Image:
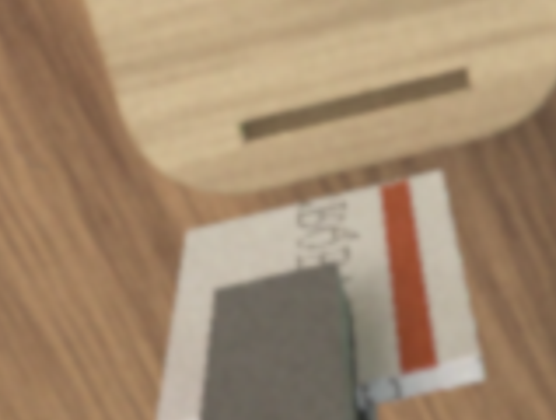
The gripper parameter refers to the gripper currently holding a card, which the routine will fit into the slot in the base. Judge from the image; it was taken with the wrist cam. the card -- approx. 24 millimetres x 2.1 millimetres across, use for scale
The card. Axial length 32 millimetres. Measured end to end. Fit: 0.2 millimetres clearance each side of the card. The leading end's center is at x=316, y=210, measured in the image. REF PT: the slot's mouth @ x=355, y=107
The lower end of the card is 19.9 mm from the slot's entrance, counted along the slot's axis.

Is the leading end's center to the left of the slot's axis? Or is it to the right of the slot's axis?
Left
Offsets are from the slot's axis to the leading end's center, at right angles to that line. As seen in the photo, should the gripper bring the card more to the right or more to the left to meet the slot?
It should bring it more to the right.
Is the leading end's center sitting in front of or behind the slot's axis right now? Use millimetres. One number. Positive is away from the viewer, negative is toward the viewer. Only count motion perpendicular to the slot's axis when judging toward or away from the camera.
1.1
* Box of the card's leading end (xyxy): [187, 169, 446, 250]
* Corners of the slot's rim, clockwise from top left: x=239, y=124, x=466, y=69, x=472, y=89, x=245, y=144
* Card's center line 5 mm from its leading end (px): x=316, y=234
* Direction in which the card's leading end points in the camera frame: [0.00, -0.25, 0.97]
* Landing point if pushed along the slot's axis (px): x=312, y=119
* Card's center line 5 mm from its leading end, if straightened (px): x=317, y=236
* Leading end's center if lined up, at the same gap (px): x=364, y=196
